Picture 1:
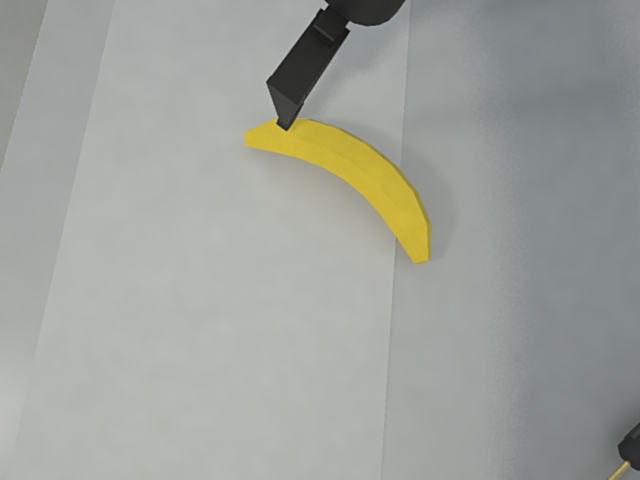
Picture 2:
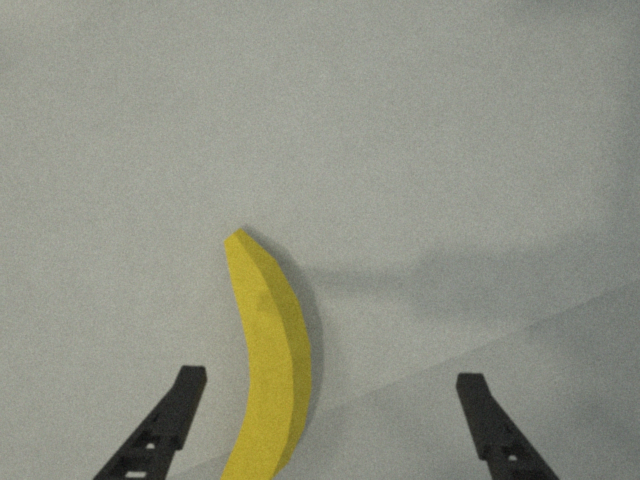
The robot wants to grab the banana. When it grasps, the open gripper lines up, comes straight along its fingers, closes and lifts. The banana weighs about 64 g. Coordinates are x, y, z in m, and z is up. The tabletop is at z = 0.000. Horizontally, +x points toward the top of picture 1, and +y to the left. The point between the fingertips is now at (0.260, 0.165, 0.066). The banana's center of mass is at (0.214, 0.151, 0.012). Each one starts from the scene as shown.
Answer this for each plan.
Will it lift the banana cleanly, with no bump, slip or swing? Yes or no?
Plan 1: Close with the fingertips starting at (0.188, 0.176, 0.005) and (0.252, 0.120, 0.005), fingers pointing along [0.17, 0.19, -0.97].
Yes
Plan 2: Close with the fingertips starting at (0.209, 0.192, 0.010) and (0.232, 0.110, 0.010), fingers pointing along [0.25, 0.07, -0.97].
Yes
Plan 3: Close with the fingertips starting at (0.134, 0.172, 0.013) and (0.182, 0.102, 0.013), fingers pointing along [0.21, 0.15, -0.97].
No
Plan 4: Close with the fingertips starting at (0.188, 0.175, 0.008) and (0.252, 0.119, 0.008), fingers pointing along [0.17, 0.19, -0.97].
Yes
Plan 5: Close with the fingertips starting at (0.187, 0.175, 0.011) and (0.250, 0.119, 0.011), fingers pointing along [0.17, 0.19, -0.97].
Yes
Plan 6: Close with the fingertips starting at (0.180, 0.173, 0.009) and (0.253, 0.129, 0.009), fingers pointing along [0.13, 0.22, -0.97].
Yes
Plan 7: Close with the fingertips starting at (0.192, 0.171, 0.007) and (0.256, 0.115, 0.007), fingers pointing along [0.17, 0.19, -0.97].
Yes
